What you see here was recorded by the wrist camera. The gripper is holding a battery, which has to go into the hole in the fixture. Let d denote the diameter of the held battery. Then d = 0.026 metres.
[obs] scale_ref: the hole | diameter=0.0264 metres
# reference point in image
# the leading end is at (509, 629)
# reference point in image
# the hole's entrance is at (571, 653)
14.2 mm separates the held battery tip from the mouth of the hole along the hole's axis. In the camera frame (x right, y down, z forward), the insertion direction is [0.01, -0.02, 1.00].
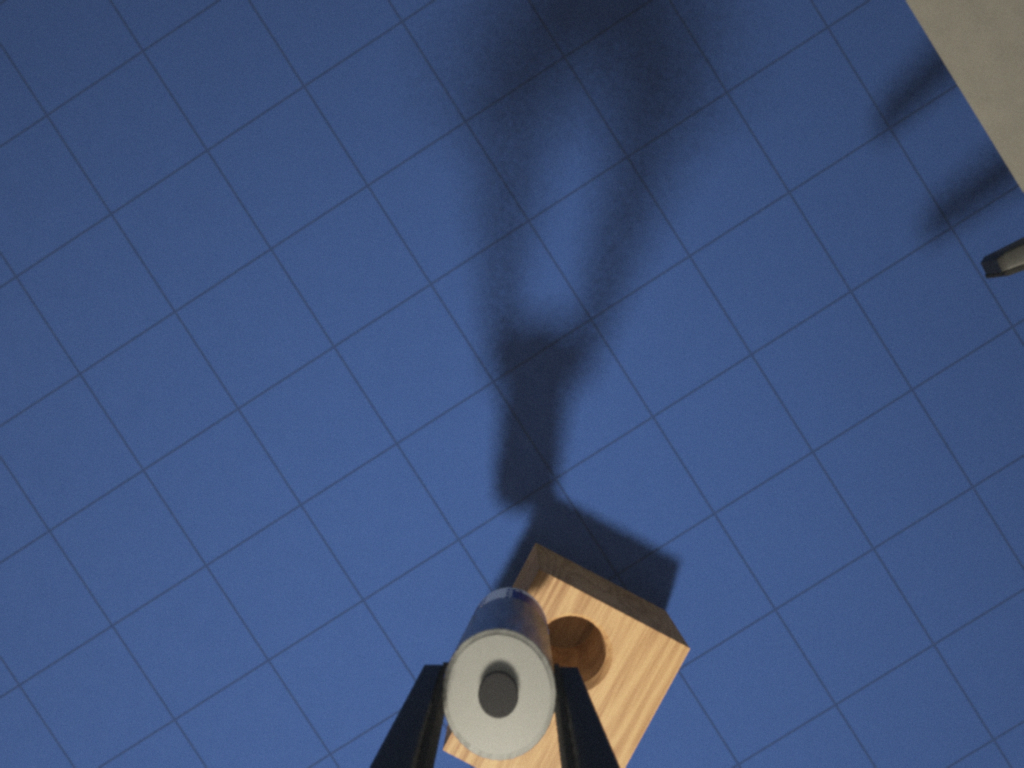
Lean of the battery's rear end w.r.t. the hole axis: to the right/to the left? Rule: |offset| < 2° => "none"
none
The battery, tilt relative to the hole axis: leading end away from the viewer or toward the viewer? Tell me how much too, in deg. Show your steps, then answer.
Leading end at (509, 629)
50 mm back along its center line: (498, 692)
If it were straight, that would be at (506, 762)
The difference has a component of 62.4 px toward the viewer
At about 4.39 px/mm, that's 62.4 / 4.39 = 14.2 mm
Its rear end leans asin(14.2 / 50) = 16° that way, so its leading end points away from the viewer
Answer: away, 16°
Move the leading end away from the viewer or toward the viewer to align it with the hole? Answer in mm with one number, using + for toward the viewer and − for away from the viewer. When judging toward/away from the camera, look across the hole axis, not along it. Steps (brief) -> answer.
Leading end at (509, 629), hole at (571, 653)
Gap along the axis ≈ 14.2 mm
Pushed straight in, it lands at (509, 606)
Its miss has a component of 52.9 px toward the viewer
Scale that way ≈ 2.67 px/mm
Offset = 52.9 / 2.67 = 19.8 mm
Answer: -19.8
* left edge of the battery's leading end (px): (471, 632)
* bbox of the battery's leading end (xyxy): [471, 587, 547, 672]
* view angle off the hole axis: 34°
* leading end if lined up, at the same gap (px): (577, 680)
